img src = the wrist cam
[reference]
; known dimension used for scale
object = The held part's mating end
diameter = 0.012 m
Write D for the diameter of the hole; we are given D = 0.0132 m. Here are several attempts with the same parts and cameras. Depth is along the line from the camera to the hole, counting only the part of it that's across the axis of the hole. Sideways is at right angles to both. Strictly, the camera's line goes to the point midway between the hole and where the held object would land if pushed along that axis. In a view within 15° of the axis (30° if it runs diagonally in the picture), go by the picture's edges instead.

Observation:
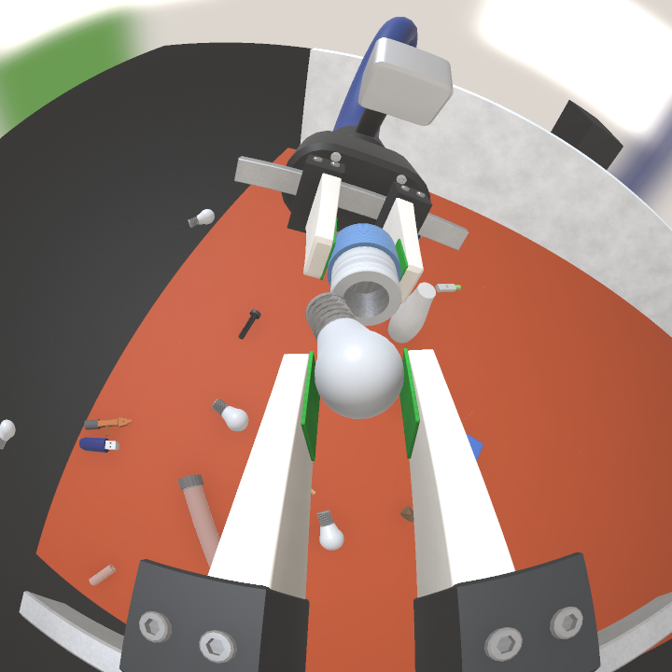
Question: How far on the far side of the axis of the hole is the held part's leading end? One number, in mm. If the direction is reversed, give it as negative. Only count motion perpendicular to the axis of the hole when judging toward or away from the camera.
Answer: 0.7
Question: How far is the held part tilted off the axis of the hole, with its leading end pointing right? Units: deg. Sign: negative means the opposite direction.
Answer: -21
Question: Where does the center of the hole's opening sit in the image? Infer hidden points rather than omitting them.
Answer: (366, 300)
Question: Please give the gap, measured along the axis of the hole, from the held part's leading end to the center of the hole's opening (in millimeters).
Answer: 3.1 mm

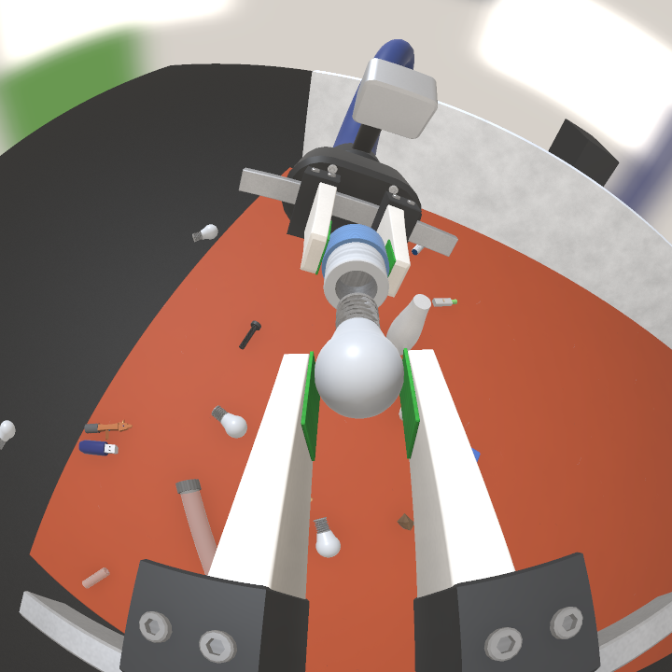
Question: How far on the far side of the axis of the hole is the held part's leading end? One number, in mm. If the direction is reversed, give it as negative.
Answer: 0.0
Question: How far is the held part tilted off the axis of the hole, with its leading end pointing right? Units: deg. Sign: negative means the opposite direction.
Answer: 0
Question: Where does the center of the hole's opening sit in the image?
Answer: (356, 289)
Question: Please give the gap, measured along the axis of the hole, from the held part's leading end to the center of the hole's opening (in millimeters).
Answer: 10.8 mm

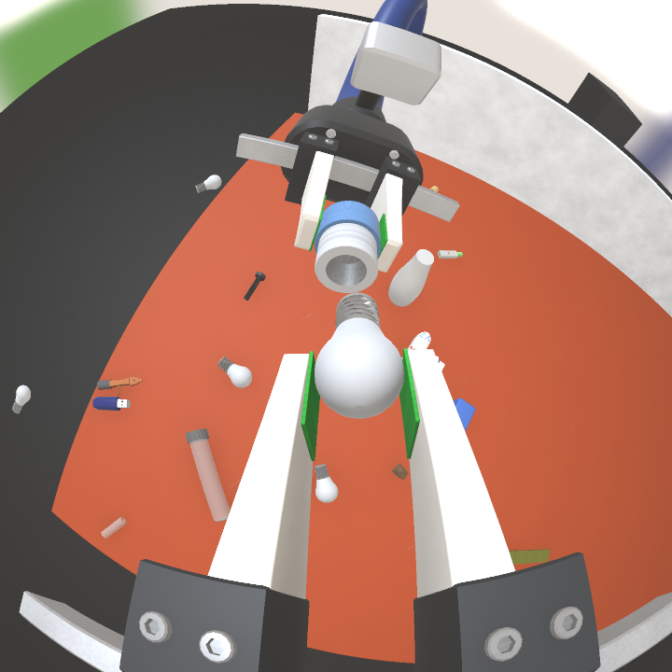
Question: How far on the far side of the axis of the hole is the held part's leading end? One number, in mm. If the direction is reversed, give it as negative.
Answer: -0.4
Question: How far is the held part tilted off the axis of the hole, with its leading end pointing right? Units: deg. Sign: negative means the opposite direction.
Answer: -2
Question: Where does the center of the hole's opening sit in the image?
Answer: (346, 271)
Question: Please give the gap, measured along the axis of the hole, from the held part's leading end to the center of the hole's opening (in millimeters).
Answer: 17.0 mm

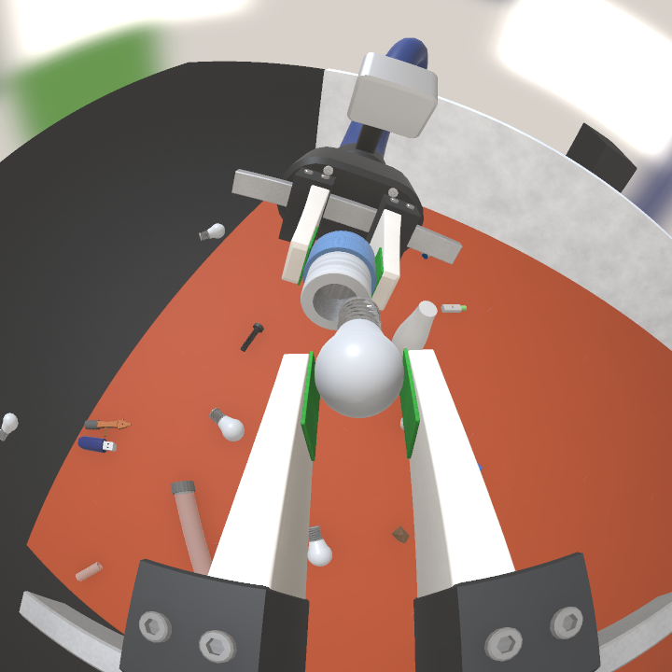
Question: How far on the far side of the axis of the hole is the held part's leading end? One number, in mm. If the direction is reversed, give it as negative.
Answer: 1.8
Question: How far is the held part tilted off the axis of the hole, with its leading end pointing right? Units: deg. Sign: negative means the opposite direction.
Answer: -1
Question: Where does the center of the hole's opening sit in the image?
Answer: (335, 303)
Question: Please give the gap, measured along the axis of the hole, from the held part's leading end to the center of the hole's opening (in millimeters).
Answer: 1.1 mm

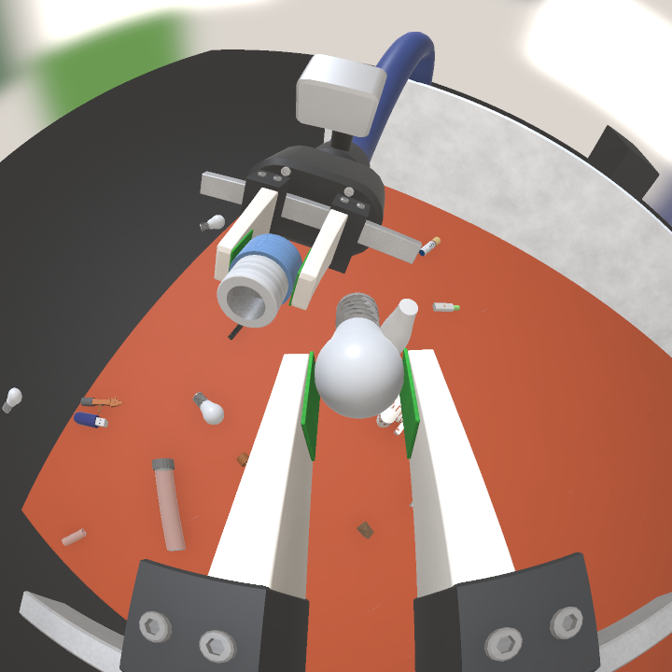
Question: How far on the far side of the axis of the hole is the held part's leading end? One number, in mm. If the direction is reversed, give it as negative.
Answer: -15.5
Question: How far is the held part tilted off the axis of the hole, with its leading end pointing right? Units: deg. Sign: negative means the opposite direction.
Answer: -6
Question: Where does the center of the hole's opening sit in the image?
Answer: (245, 303)
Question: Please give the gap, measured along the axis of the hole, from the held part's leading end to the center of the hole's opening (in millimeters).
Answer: 0.9 mm

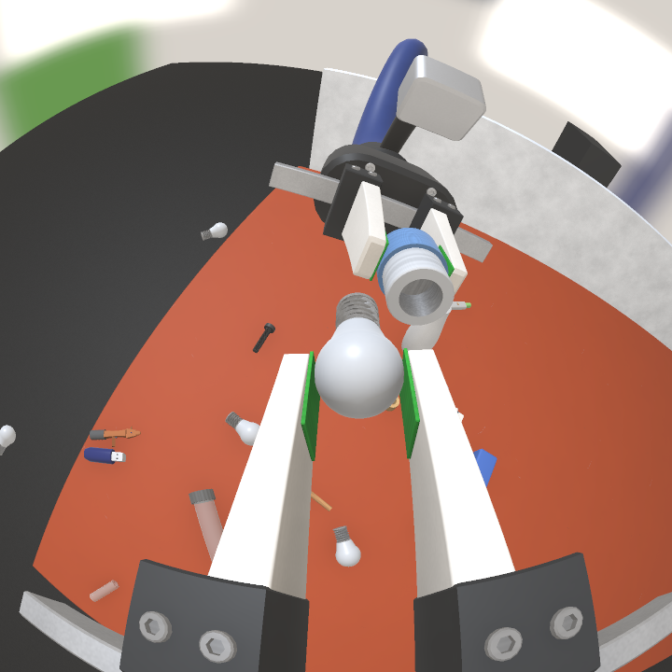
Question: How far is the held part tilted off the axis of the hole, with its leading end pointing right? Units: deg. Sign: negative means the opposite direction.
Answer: 0
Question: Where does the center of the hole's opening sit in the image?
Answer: (421, 298)
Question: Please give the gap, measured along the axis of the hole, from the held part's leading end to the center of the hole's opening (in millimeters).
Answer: 2.7 mm

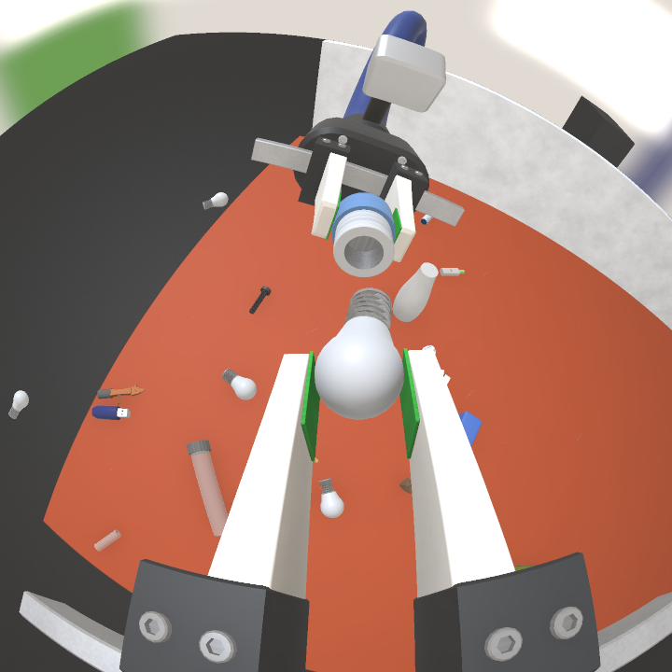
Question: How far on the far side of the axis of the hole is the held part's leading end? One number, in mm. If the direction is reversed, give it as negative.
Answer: 2.1
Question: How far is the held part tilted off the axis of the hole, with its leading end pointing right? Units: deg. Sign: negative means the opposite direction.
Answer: 7
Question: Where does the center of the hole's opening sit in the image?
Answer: (363, 253)
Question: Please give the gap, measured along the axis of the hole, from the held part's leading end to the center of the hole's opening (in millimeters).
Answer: 23.7 mm

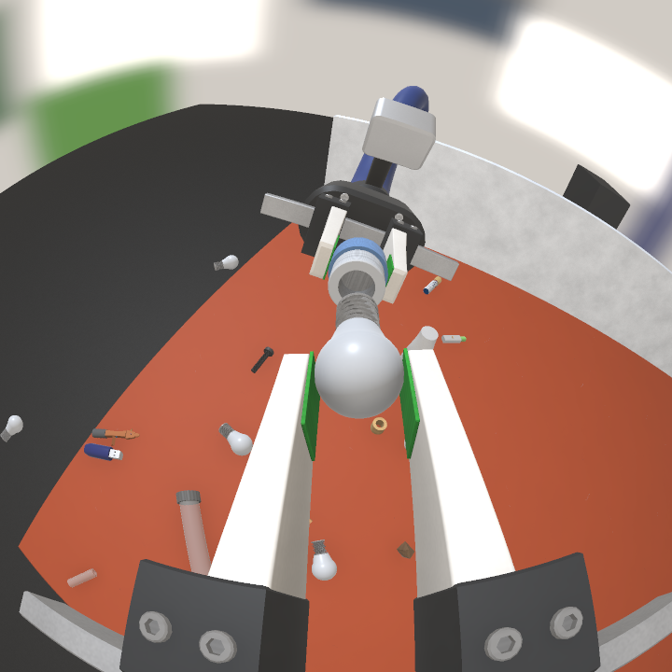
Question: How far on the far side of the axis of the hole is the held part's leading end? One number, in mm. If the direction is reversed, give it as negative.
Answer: -3.2
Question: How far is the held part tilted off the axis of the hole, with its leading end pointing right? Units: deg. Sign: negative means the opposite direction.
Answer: -4
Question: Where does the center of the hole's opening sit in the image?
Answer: (356, 287)
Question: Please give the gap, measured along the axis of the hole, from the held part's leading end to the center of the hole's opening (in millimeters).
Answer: 23.1 mm
